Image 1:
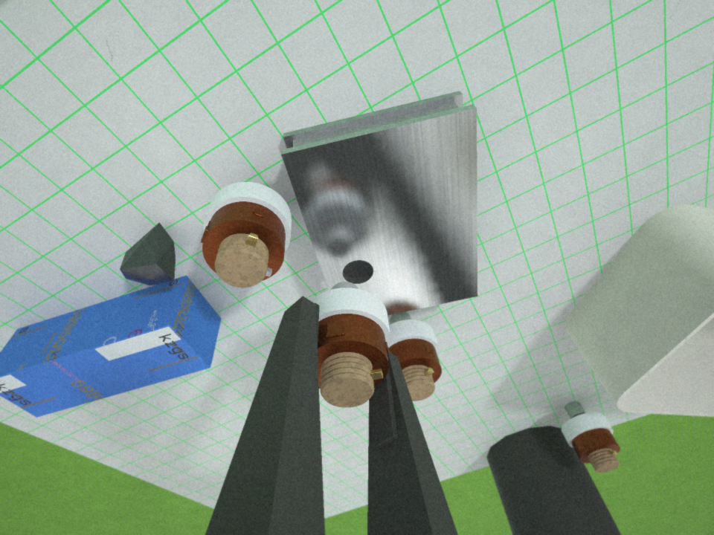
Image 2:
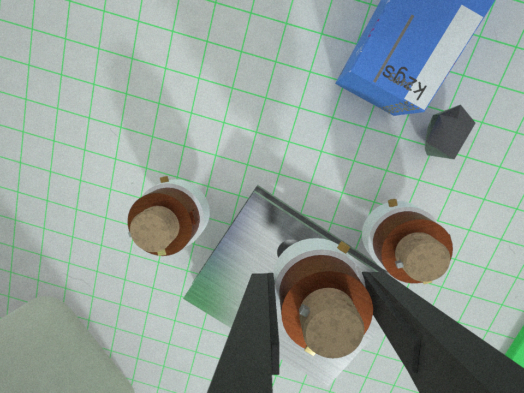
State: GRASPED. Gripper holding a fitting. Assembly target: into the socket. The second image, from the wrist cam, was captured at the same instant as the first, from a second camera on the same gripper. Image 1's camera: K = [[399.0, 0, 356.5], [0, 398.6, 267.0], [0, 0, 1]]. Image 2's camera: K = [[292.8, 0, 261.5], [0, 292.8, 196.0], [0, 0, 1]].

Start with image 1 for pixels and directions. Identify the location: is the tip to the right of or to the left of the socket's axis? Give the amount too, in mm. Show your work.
Tip at (344, 292), socket at (358, 272)
Gap along the axis ≈ 15.5 mm
Pushed straight in, it lands at (342, 269)
Its miss has a component of 15.3 px left
Scale that way ≈ 2.19 px/mm
Offset = 15.3 / 2.19 = 7.0 mm
Final answer: Left, 7.0 mm
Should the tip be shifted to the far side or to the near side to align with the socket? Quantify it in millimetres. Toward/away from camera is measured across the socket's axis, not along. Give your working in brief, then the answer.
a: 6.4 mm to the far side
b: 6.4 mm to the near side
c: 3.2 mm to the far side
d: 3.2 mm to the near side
Image 1: tip at (344, 292), socket at (358, 272)
Image 2: tip at (307, 260), socket at (291, 252)
Let g be the gap along the axis, d the offset away from image 1's camera, and s the offset to the right in image 1
s ≈ -7.0 mm
In image 1 it looks 7.6 mm out along the axis: 0.65 g + 0.76 d + 0.02 s = 7.6
In image 2 it looks 3.8 mm out along the axis: 0.4 g - 0.64 d + 0.65 s = 3.8
Solving: g = 15.7 mm, d = -3.2 mm
Final answer: c
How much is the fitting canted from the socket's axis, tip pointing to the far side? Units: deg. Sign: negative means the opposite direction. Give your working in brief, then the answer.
If it were straight, the fitting would be seen about 43° from end-on
It's seen about 41° from end-on
Its rear end leans 43 - 41 = 2° to the near side, so its tip points to the far side
Final answer: 2
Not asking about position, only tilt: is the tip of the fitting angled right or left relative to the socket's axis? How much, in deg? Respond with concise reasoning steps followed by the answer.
Tip at (344, 292)
30 mm back along its center line: (346, 346)
If it were straight, that would be at (351, 348)
The difference has a component of 4.6 px left
At about 2.74 px/mm, that's 4.6 / 2.74 = 1.7 mm
Its rear end leans asin(1.7 / 30) = 3° that way, so its tip points right
Final answer: Right, 3°
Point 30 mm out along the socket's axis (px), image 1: (365, 320)
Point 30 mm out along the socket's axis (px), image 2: (293, 283)
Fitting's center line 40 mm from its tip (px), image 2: (327, 313)
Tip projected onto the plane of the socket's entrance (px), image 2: (305, 247)
